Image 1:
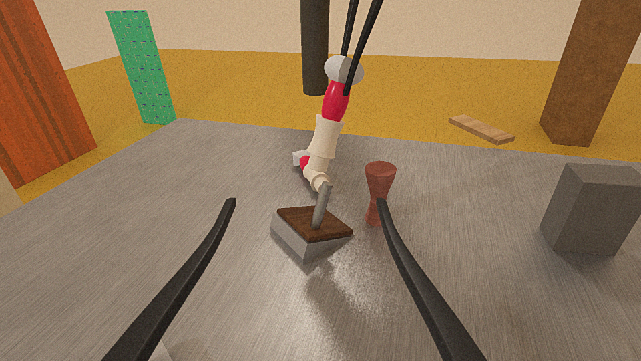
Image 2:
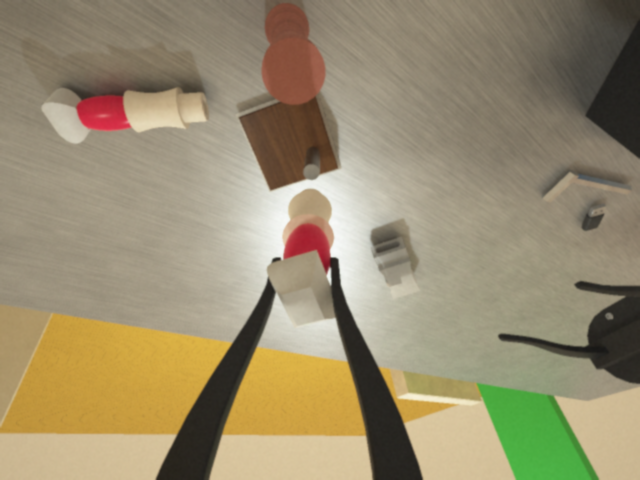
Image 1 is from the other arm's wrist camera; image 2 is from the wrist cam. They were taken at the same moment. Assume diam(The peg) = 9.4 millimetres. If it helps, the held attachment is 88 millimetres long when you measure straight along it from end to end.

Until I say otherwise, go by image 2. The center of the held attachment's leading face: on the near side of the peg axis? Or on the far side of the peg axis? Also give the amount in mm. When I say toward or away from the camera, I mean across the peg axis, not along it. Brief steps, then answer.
Image 2: leading end at (310, 201), peg at (311, 172)
Image 1: leading end at (316, 168), peg at (327, 183)
Let g be the gap along the axis, d the offset away from image 2's camera, and s the offset to the right in image 2
s ≈ 0.6 mm
In image 2 it looks 16.0 mm out along the axis: 0.3 g + 0.95 d - 0.01 s = 16.0
In image 1 it looks 9.2 mm out along the axis: 0.95 g - 0.12 d - 0.29 s = 9.2
Solving: g = 11.5 mm, d = 13.2 mm
Answer: 13.2 mm to the far side
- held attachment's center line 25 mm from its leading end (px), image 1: (325, 139)
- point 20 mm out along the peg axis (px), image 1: (334, 161)
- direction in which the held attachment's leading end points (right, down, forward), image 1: [-0.26, 0.91, 0.31]
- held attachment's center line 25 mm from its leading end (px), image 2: (309, 221)
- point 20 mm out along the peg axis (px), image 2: (310, 184)
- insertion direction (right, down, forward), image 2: [0.00, -0.49, 0.87]
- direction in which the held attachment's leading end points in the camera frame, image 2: [0.00, -0.49, 0.87]
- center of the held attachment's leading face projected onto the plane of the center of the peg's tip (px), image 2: (311, 194)
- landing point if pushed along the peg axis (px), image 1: (313, 181)
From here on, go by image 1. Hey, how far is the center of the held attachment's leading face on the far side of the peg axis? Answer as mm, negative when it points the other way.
-5.2
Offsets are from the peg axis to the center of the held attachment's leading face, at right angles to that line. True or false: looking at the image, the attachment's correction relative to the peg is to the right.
True
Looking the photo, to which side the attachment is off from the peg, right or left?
Left
